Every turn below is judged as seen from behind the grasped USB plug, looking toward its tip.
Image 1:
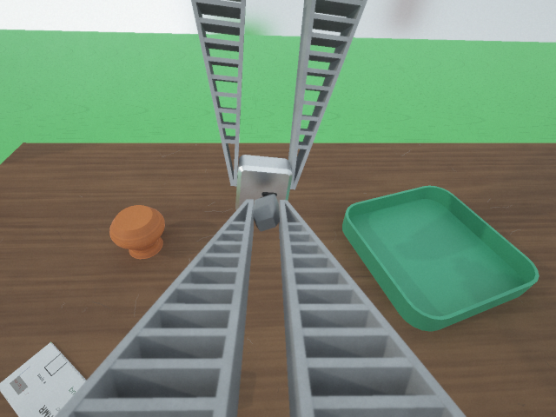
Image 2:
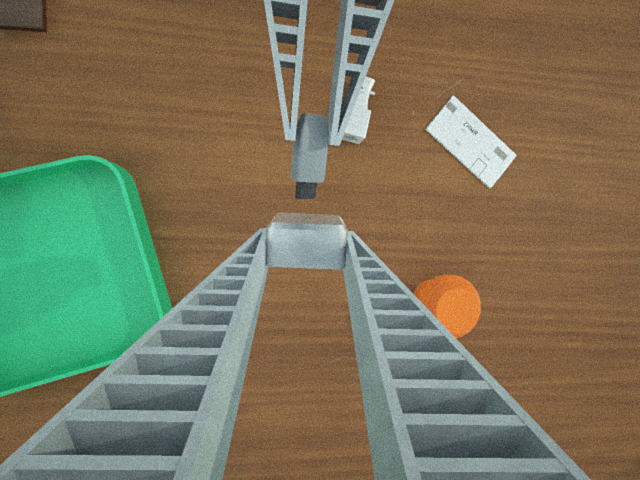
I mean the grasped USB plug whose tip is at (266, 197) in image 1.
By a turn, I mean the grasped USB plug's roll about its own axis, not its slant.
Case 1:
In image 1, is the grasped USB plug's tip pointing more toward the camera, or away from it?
Away
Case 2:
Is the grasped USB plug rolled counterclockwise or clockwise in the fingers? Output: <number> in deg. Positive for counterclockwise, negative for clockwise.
20.1
